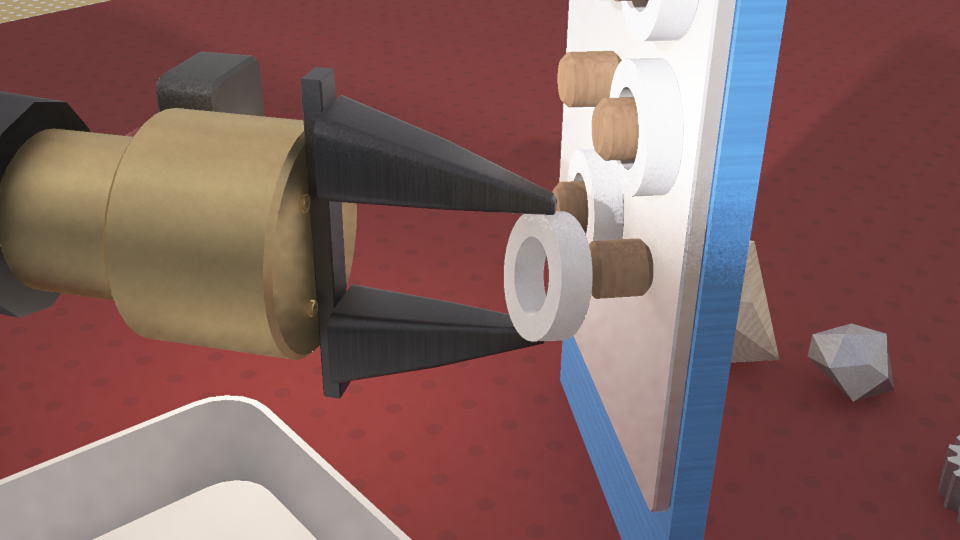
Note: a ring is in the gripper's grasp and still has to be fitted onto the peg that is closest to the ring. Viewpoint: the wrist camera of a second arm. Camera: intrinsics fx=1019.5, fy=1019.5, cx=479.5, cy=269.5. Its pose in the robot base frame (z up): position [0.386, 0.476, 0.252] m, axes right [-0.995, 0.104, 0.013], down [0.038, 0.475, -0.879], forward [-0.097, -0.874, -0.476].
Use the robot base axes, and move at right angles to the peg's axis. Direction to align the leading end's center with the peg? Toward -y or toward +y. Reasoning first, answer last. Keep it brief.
Move toward the bottom of the picture ≈ -1.1 mm, along [-0.02, 0.49, -0.87]
Move away from the viewer ≈ 0.9 mm, along [0.04, -0.87, -0.49]
y: -1.1 × 0.49 + 0.9 × -0.87 = -1.3 mm
Final answer: -y
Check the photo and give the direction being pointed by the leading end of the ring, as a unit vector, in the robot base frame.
[-0.95, -0.25, -0.18]
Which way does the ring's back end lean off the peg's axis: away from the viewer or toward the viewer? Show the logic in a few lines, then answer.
Leading end at (561, 275)
10 mm back along its center line: (529, 275)
If it were straight, that would be at (526, 278)
The difference has a component of 1.8 px toward the viewer
At about 0.66 px/mm, that's 1.8 / 0.66 = 2.7 mm
Its back end leans asin(2.7 / 10) = 16° that way, so its leading end points away from the viewer
Final answer: toward
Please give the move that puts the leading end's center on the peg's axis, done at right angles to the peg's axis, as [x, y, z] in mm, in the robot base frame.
[0.1, -1.4, 0.5]
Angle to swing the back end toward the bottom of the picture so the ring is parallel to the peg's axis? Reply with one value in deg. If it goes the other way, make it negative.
3
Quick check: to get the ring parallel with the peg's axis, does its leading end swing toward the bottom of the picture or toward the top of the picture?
up
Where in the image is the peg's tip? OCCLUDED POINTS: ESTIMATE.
(587, 270)
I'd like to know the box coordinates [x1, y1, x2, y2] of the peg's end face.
[581, 248, 592, 292]
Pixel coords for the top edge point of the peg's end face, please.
(585, 248)
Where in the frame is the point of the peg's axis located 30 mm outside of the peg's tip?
(482, 276)
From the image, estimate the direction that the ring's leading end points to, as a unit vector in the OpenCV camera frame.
[0.92, 0.00, 0.40]
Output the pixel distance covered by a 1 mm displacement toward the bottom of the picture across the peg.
3.5
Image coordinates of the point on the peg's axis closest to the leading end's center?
(560, 272)
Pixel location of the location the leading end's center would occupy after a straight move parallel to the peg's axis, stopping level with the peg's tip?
(588, 274)
